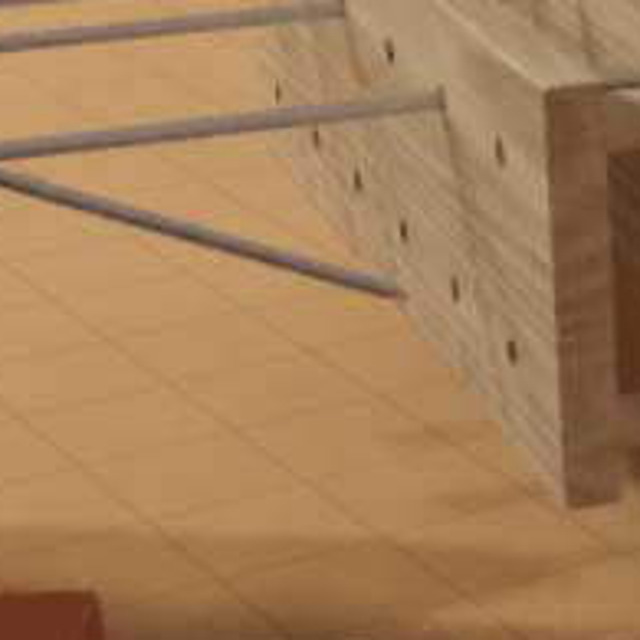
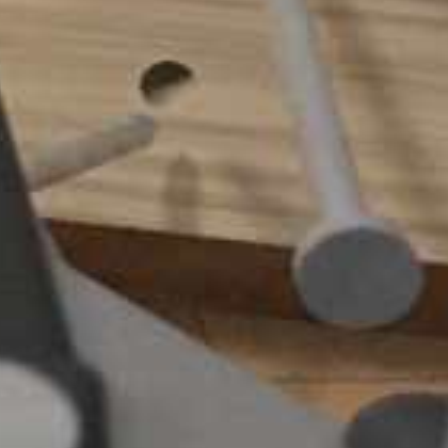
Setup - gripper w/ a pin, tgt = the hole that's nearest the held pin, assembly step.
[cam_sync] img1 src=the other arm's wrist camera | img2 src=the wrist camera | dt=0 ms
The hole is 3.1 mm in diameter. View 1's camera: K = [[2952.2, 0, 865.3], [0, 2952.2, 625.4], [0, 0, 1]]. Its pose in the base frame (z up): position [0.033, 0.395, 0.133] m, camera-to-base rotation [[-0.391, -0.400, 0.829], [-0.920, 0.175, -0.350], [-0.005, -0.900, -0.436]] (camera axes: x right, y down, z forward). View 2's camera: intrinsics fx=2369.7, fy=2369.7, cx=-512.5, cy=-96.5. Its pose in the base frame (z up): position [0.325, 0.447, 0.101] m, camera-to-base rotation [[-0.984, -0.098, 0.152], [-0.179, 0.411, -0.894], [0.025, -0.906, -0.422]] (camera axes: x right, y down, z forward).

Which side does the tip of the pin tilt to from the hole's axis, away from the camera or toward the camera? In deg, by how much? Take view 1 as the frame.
21 deg toward
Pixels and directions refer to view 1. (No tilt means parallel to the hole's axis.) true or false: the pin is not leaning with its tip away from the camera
true
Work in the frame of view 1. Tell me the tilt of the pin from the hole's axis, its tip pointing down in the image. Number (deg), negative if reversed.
24
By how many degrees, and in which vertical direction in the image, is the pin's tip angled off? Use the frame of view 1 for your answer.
24° down
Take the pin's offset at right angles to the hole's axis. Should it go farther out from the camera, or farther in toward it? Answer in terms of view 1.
Farther in toward the camera, 0.9 mm.
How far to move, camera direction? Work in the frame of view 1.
0.9 mm toward the camera.
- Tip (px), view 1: [411, 296]
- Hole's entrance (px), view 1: [455, 291]
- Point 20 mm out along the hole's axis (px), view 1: [256, 319]
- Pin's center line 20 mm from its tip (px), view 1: [215, 240]
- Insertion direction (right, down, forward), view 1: [0.92, -0.17, 0.35]
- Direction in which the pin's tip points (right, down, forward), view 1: [0.96, 0.27, 0.06]
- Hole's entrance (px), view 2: [168, 85]
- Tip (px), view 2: [157, 123]
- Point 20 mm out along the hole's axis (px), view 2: [199, 278]
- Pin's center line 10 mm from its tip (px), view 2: [90, 149]
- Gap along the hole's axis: 4.3 mm
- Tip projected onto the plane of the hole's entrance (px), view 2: [151, 86]
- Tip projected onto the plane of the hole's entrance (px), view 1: [453, 290]
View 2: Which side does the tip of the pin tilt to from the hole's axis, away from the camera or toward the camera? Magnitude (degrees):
24 deg away
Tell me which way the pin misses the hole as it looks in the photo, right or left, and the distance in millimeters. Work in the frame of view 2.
Left, 0.9 millimeters
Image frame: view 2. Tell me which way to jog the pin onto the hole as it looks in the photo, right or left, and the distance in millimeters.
Right, 0.9 millimeters
